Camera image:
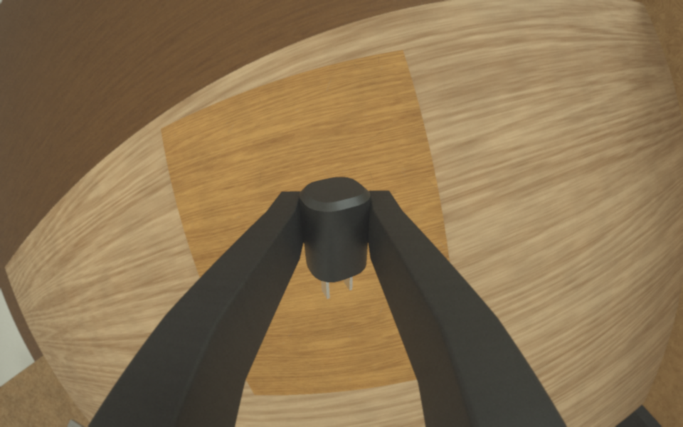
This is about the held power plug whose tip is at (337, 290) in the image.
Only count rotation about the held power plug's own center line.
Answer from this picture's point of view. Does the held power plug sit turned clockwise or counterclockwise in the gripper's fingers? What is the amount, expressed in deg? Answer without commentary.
counterclockwise, 26.9 deg
